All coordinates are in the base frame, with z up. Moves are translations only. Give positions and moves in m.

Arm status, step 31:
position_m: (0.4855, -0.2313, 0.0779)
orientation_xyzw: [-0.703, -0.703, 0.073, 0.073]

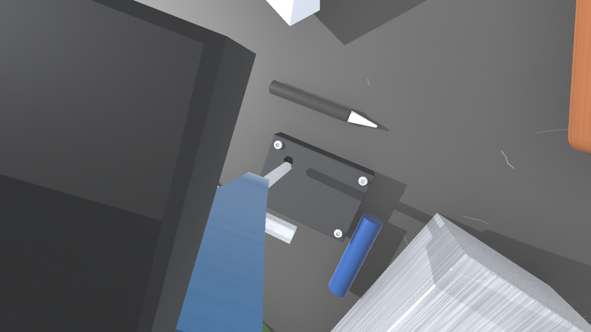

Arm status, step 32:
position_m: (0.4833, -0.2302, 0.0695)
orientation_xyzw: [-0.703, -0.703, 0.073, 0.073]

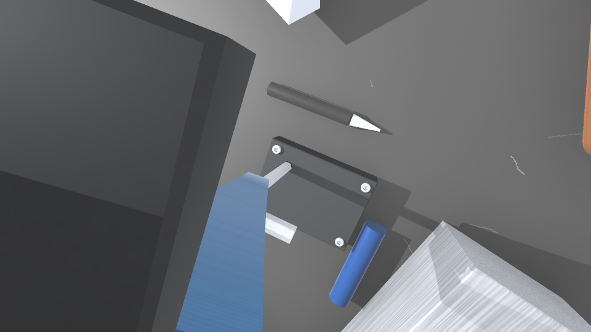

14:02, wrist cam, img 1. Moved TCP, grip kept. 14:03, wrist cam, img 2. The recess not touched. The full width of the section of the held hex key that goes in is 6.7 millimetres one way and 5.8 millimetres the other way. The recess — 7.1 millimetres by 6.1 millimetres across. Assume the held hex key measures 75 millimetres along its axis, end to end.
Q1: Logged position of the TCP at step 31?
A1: (0.4855, -0.2313, 0.0779)
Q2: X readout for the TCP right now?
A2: 0.4833
